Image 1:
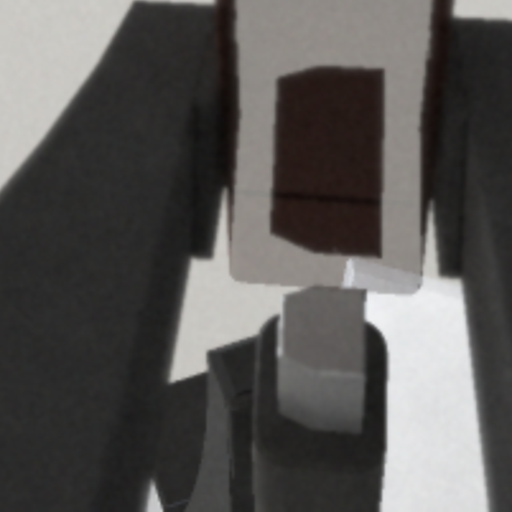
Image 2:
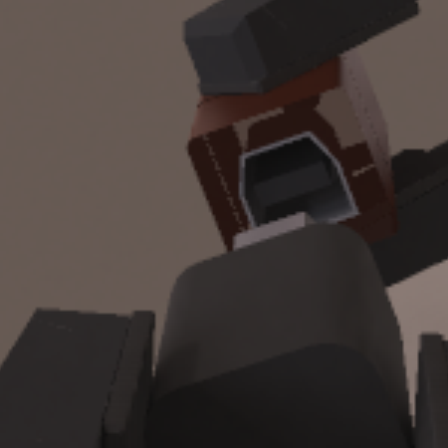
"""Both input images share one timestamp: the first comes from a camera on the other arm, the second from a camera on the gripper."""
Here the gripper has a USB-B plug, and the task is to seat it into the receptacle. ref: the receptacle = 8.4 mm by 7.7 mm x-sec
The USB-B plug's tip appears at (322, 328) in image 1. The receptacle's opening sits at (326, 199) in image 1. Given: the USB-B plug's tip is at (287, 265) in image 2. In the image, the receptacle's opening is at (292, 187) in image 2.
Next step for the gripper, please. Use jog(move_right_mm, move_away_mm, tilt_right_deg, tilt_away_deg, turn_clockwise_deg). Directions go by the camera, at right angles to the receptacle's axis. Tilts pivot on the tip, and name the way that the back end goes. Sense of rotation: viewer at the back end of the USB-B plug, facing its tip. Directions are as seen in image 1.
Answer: jog(0.0, 0.0, 0, 0, 0)
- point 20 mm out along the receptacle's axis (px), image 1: (323, 316)
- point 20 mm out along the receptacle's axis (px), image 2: (288, 257)
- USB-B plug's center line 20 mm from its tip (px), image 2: (283, 356)
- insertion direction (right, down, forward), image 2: [0.18, -0.20, 0.96]
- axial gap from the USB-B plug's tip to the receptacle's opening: 2.23 cm
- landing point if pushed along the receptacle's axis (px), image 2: (291, 186)
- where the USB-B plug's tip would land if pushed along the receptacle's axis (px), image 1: (326, 199)
